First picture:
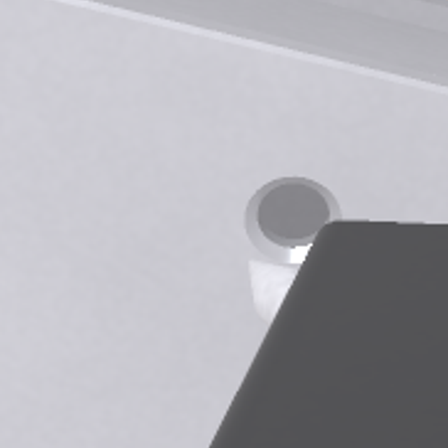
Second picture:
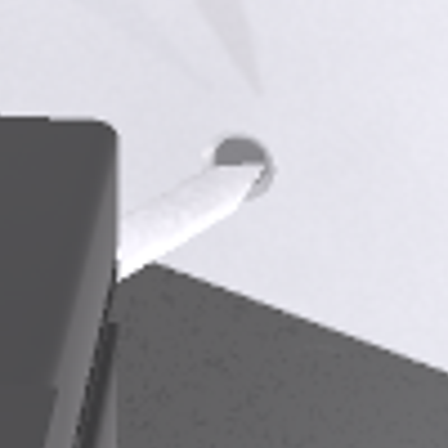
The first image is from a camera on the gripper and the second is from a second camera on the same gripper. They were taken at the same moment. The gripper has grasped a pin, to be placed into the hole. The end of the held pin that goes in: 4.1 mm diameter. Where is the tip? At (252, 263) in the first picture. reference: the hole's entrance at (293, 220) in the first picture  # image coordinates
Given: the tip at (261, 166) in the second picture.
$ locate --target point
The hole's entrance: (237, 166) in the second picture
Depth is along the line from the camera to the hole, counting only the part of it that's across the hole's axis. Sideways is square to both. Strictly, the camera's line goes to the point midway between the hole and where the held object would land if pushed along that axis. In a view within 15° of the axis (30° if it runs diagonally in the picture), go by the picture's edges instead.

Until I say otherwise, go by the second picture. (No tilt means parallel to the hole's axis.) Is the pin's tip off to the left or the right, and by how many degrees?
The right, 20°
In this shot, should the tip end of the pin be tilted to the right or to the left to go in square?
It should be tilted to the left.
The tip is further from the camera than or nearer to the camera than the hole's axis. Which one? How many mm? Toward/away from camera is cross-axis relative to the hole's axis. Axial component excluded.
3 mm nearer
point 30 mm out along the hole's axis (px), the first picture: (281, 424)
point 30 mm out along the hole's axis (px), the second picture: (143, 335)
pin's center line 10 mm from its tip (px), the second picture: (190, 207)
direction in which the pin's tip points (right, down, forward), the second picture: [0.50, -0.28, 0.82]
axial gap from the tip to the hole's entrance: 3 mm
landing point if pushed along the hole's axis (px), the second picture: (269, 151)
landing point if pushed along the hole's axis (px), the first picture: (253, 244)
